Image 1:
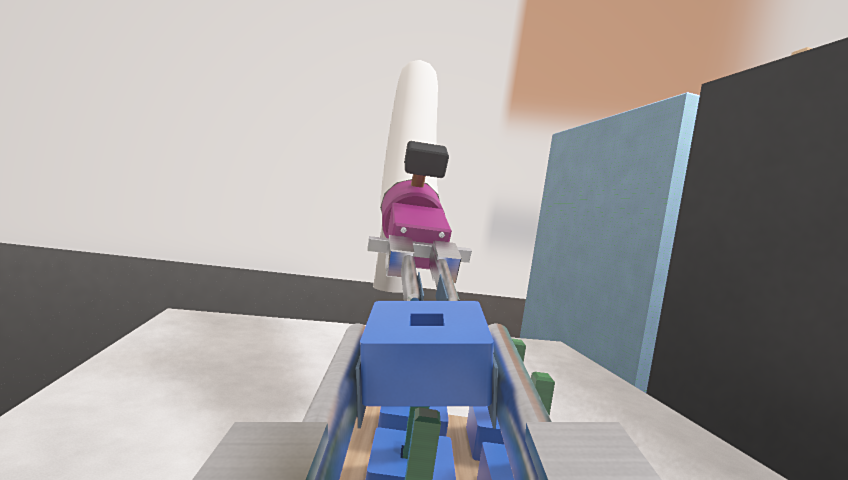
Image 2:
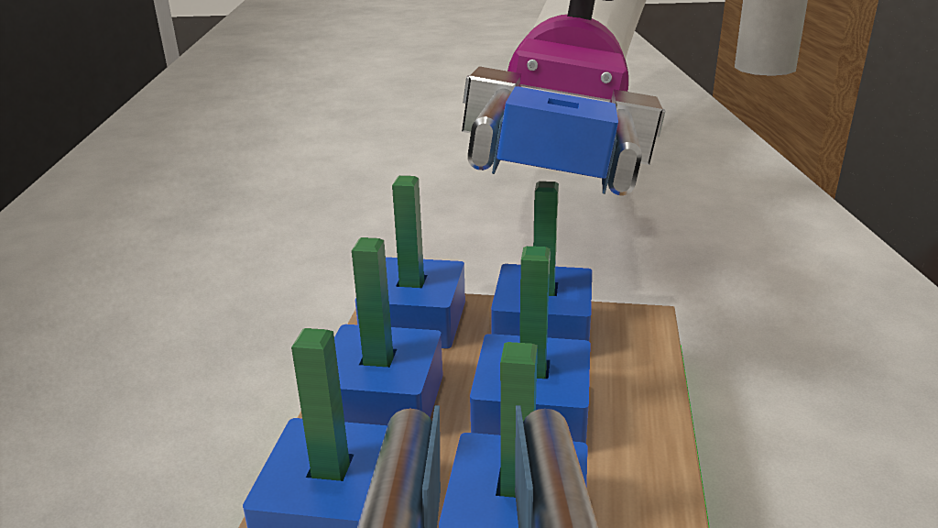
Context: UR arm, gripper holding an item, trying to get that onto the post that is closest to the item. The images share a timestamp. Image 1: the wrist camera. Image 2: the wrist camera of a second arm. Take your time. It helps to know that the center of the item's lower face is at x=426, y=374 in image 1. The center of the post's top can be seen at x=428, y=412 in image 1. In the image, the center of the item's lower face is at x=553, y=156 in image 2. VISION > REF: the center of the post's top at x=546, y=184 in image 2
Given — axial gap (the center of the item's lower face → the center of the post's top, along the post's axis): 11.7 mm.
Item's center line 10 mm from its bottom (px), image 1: x=426, y=346
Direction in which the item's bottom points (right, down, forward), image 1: [0.00, 0.98, 0.18]
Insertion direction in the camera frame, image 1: [-0.14, 0.99, 0.06]
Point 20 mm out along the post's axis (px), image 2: x=548, y=132
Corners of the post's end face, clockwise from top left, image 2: x=539, y=180, x=555, y=181, x=554, y=187, x=538, y=187
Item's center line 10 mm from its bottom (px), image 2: x=558, y=129
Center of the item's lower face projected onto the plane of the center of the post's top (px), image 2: x=552, y=186
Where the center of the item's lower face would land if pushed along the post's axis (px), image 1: x=421, y=409
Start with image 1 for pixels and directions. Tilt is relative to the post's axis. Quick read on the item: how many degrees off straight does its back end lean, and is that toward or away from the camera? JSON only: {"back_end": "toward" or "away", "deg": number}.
{"back_end": "toward", "deg": 7}
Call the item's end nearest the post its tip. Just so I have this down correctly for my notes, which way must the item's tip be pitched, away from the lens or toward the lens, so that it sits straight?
Toward
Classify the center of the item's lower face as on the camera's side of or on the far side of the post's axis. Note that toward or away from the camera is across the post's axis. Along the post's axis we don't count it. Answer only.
Far side
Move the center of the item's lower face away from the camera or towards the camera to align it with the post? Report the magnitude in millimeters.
1.7 mm towards
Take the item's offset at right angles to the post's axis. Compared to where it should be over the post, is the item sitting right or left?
left
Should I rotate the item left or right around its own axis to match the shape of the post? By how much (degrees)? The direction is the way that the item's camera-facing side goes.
0°
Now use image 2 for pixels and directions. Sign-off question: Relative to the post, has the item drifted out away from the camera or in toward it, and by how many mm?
In toward the camera, 1.9 mm
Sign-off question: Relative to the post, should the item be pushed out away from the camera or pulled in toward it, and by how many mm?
Out away from the camera, 1.9 mm
